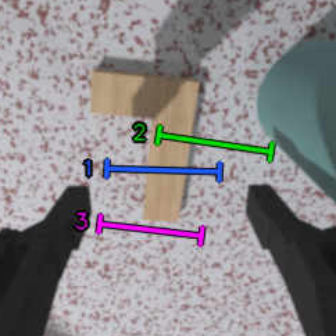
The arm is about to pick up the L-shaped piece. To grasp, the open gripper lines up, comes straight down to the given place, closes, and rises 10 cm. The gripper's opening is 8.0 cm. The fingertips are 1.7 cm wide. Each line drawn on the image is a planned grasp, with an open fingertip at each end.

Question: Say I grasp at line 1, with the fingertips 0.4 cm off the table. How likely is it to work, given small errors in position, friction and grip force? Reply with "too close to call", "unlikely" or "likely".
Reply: likely
